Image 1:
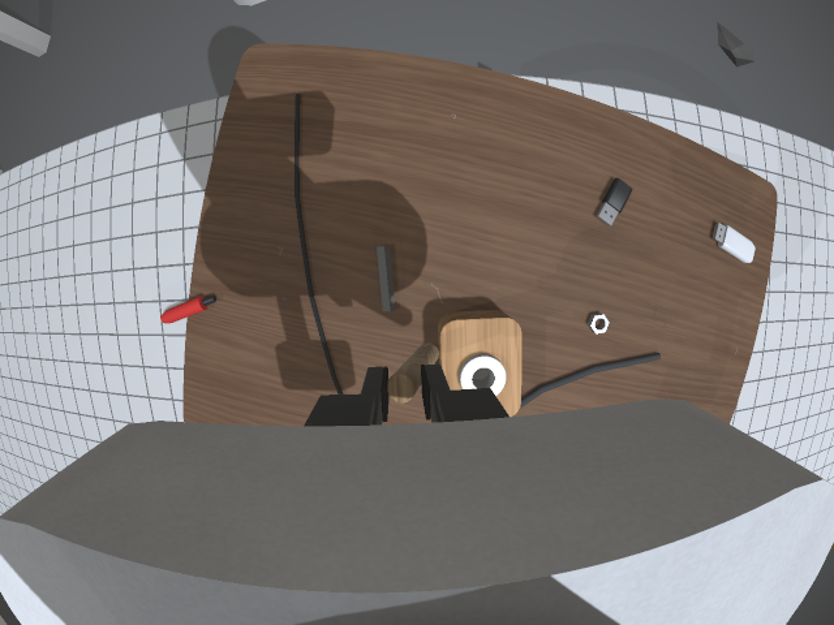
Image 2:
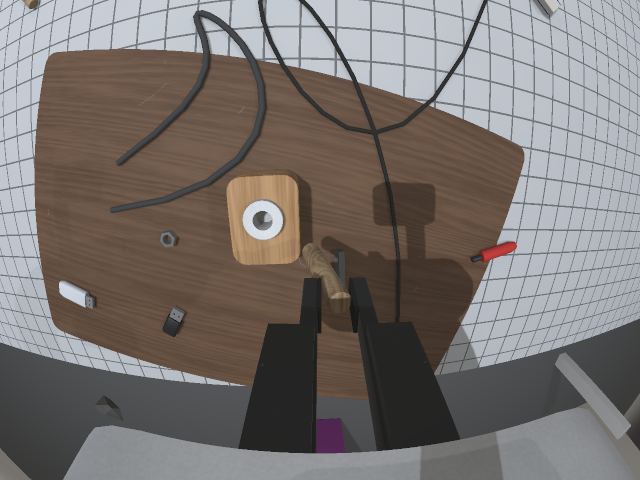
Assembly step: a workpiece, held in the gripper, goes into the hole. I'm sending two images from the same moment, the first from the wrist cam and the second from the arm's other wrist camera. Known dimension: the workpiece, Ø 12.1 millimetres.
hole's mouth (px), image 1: [483, 378]
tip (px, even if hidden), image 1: [428, 353]
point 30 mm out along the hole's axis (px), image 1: [491, 396]
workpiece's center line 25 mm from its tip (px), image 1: [419, 364]
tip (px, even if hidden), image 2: [311, 250]
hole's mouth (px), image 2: [262, 220]
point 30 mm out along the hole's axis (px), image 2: [256, 235]
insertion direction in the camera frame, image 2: [-0.06, -0.35, 0.94]
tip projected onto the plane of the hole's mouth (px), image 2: [310, 246]
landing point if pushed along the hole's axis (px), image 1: [428, 349]
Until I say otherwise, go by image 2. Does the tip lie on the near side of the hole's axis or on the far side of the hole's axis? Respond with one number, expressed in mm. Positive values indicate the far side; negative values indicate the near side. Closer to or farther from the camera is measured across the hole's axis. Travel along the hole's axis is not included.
14
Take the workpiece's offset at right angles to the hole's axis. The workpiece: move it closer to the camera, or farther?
Closer
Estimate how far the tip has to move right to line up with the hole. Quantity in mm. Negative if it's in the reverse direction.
-34
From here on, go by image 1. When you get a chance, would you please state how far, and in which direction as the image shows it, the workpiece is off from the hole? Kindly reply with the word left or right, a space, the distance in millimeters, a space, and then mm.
left 26 mm
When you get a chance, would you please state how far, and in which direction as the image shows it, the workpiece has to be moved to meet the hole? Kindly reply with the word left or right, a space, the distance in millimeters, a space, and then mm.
right 26 mm
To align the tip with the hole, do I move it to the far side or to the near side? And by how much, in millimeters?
far side, 26 mm
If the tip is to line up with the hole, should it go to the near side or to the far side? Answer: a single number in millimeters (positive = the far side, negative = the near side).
26
